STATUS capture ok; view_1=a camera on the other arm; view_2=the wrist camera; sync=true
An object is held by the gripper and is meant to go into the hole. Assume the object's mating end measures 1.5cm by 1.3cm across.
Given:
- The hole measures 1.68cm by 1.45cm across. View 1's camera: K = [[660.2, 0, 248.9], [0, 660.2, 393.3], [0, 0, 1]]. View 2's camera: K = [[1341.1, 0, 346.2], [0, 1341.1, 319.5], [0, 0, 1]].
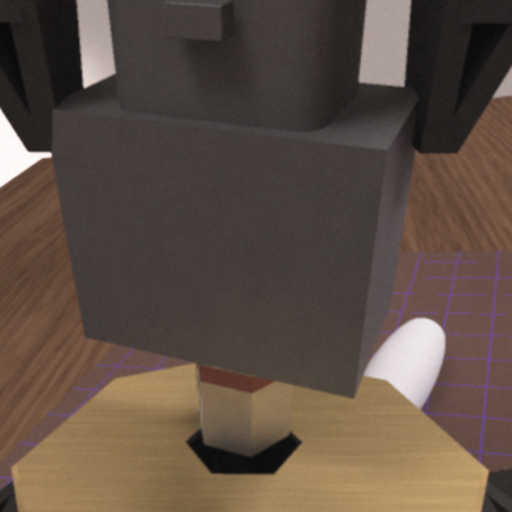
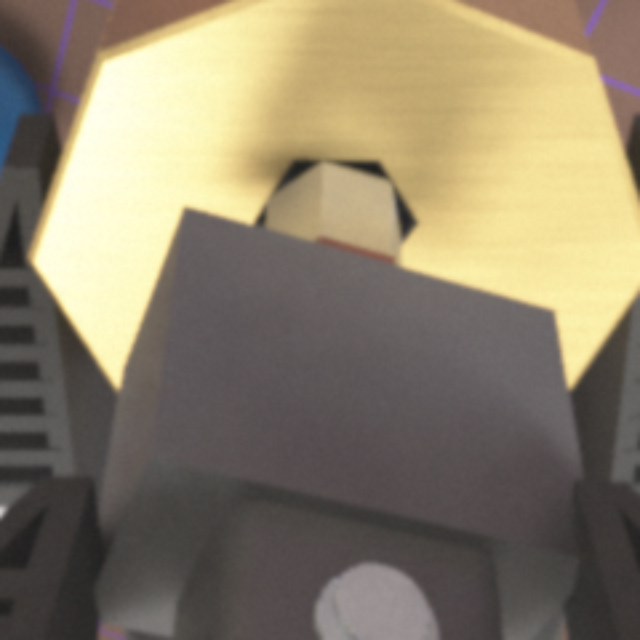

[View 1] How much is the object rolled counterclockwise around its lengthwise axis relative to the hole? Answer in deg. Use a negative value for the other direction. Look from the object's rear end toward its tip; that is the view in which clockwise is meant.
-20

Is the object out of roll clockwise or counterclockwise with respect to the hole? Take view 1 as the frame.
clockwise

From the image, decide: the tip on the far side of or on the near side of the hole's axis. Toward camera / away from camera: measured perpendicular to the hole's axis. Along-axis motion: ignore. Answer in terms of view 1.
far side

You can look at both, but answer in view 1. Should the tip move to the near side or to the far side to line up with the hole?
near side

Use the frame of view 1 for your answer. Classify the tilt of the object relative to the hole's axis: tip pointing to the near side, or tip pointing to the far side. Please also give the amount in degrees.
7 degrees to the far side

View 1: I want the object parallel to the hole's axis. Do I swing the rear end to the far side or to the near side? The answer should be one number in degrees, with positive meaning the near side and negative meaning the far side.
-7
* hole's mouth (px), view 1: (243, 441)
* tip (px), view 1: (243, 425)
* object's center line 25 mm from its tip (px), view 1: (242, 281)
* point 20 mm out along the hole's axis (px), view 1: (243, 324)
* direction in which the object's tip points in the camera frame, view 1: [0.00, 0.78, 0.63]
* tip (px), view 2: (335, 214)
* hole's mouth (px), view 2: (336, 222)
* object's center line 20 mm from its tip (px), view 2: (334, 348)
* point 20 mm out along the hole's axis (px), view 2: (334, 335)
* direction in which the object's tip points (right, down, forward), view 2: [0.00, -0.69, 0.72]
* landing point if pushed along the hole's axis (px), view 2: (335, 206)
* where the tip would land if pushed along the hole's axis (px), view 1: (243, 434)
